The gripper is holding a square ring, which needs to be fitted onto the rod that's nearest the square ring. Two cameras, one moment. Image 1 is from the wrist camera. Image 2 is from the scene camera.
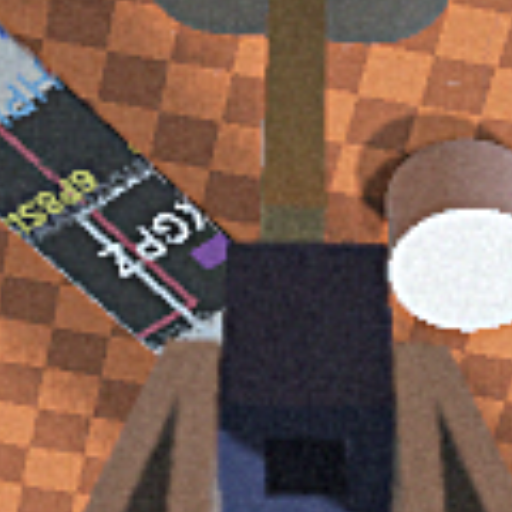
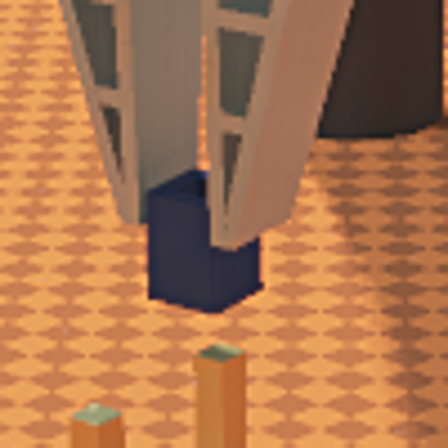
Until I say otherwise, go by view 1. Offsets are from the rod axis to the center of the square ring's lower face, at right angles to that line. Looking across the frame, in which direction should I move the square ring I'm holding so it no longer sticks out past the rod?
To the left.
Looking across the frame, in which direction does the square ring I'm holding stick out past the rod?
To the right.
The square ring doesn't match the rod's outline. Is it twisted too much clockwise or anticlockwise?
anticlockwise
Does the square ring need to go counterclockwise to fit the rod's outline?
No
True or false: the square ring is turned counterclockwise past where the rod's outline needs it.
True
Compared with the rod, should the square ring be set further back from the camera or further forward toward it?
Further back
